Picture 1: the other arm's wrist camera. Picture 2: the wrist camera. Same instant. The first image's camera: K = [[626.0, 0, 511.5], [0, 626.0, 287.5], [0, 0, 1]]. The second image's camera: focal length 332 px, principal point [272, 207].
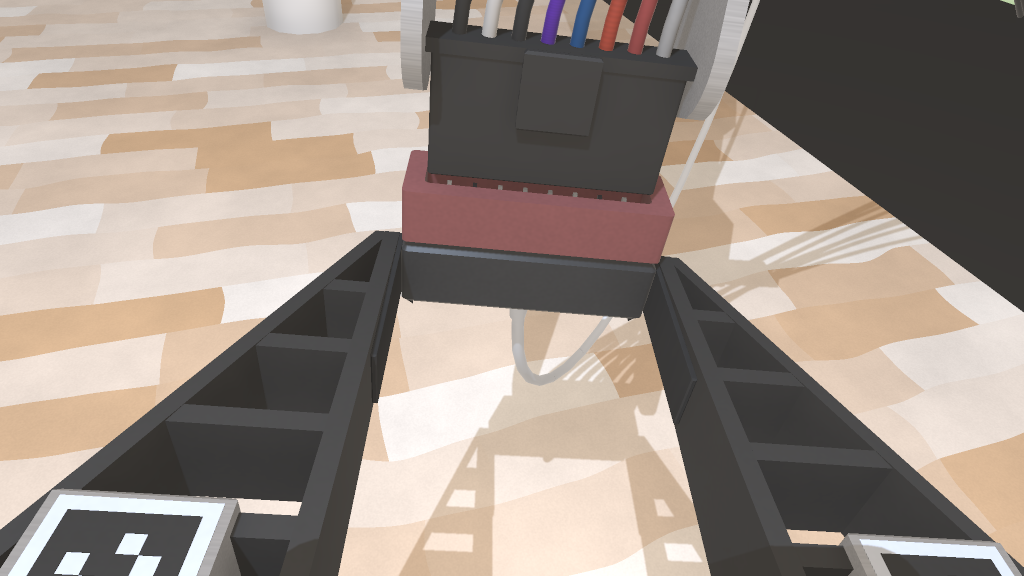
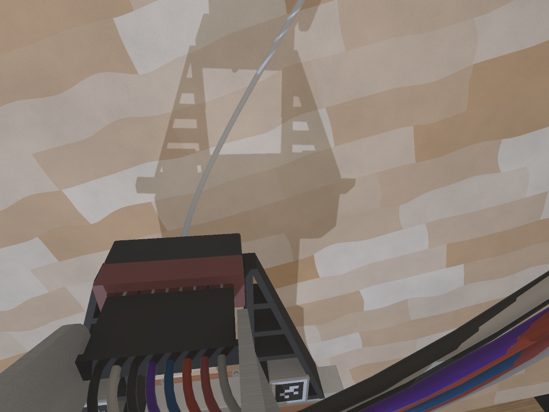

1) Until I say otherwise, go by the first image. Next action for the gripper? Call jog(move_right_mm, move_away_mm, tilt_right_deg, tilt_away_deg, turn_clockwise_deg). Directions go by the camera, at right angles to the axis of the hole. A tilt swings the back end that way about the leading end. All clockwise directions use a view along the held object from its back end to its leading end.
jog(-0.1, -0.2, 0, 0, 0)
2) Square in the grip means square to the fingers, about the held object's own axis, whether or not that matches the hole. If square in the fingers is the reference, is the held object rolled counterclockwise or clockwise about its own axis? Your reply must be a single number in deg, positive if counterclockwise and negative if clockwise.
0
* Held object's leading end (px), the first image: [541, 175]
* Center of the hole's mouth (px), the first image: [539, 182]
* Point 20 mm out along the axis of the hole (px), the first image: [558, 61]
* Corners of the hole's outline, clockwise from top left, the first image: [428, 160], [645, 182], [652, 204], [424, 182]
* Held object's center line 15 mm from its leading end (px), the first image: [555, 86]
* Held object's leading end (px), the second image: [172, 299]
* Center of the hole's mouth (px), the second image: [172, 296]
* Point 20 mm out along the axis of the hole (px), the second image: [162, 354]
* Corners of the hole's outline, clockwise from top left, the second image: [105, 293], [233, 283], [234, 300], [111, 310]
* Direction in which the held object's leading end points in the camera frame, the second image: [-0.13, -0.50, 0.86]
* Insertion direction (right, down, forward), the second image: [-0.13, -0.50, 0.86]
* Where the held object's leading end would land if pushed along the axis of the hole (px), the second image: [173, 296]
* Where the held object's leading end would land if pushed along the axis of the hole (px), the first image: [539, 181]
